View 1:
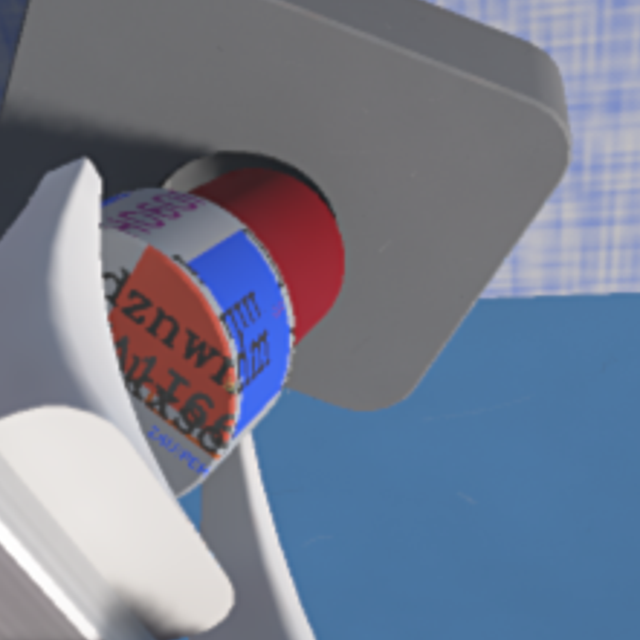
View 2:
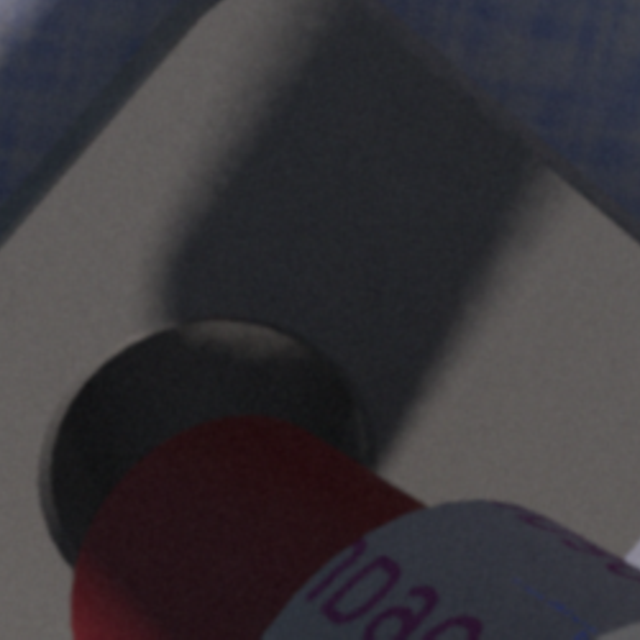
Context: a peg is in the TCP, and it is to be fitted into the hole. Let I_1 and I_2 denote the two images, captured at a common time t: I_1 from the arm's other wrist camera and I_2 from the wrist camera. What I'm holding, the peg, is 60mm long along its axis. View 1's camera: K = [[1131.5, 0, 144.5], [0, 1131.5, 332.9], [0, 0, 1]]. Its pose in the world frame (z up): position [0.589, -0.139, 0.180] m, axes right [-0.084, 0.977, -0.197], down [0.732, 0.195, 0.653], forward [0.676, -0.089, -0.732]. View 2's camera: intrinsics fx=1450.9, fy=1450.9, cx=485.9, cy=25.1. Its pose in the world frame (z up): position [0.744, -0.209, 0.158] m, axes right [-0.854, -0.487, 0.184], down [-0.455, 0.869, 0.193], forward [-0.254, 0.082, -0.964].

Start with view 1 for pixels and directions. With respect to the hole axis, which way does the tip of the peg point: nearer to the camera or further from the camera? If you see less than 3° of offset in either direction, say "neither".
Further
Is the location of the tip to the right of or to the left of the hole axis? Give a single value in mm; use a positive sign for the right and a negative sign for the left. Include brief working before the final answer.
Tip at [262, 253], hole at [240, 233]
Gap along the axis ≈ 7.9 mm
Pushed straight in, it lands at [268, 226]
Its miss has a component of 25.2 px to the right
Scale that way ≈ 5.74 px/mm
Offset = 25.2 / 5.74 = 4.4 mm
=> 4.4
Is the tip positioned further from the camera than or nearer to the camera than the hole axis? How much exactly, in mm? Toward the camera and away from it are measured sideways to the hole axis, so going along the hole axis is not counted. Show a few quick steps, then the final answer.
View 1: tip at [262, 253], hole at [240, 233]
View 2: tip at [213, 561], hole at [211, 472]
Let g be the gap along the axis, d the offset away from view 1's camera, and s the offset to the right in view 1
s ≈ 4.4 mm
In view 1 it looks 2.6 mm out along the axis: 0.6 g + 0.8 d - 0.01 s = 2.6
In view 2 it looks 8.2 mm out along the axis: 0.47 g - 0.43 d + 0.77 s = 8.2
Solving: g = 7.9 mm, d = -2.6 mm
=> Nearer, 2.6 mm
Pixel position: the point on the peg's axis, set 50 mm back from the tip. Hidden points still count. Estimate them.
[130, 347]
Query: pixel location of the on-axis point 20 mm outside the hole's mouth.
[224, 305]
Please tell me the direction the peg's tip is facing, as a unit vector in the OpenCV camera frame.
[0.44, -0.31, 0.85]
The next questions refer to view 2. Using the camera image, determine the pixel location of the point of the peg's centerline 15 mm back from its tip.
[284, 623]
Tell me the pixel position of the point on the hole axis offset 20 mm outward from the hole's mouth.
[211, 583]
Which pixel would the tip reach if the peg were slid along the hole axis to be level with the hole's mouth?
[213, 519]
